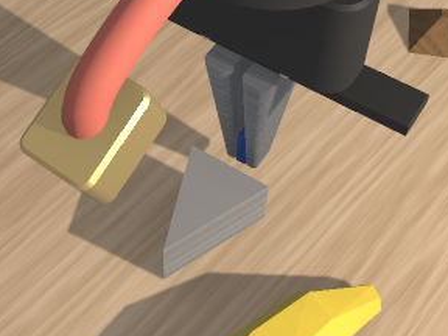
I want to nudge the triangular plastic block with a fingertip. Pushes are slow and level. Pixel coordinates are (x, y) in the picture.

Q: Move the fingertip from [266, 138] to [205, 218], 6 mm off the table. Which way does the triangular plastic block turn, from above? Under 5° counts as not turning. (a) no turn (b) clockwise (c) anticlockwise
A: a
